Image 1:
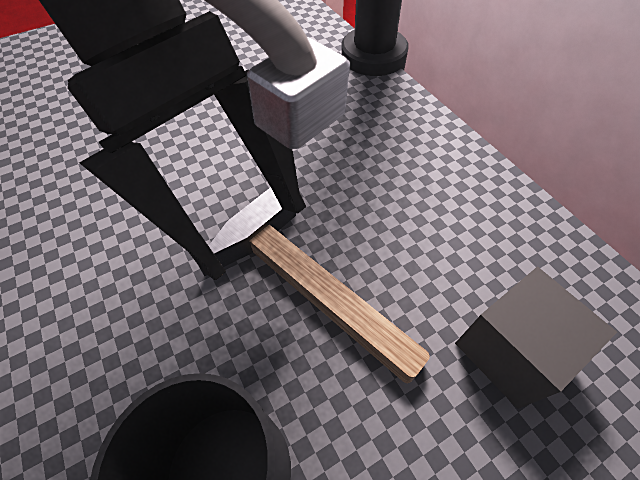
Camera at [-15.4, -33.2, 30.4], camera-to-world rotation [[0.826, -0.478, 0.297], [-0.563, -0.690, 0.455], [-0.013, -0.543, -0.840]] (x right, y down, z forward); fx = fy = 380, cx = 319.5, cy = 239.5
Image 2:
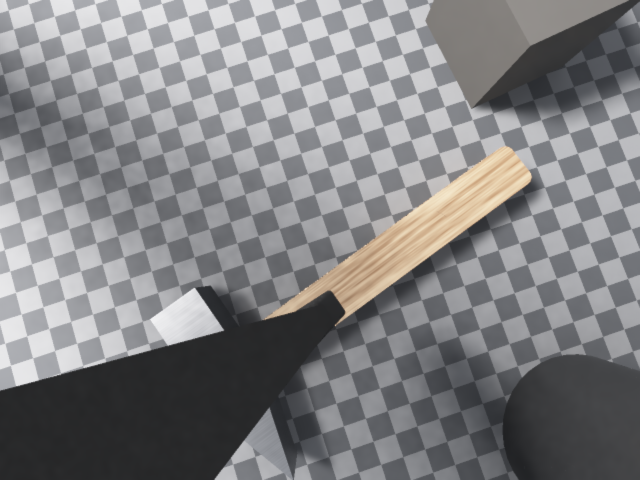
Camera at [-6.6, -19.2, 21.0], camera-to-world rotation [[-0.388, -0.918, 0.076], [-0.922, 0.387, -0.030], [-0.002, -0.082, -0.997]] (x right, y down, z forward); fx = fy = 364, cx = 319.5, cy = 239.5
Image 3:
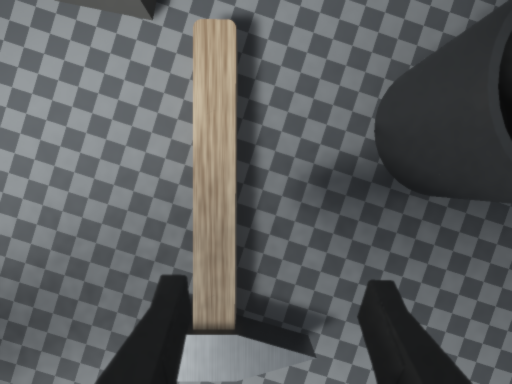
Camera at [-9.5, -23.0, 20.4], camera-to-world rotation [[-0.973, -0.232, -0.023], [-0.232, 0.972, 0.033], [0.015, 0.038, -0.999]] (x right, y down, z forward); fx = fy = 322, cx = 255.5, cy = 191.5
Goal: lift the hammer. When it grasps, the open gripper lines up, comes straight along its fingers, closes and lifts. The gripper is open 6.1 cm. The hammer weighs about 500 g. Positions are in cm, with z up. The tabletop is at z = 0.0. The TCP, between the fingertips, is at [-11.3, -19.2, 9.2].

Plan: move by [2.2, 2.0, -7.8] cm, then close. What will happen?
It's held firmly, and lifts cleanly.

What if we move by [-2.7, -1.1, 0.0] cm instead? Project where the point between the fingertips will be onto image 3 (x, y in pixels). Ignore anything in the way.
[356, 283]

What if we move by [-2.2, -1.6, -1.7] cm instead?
[334, 256]
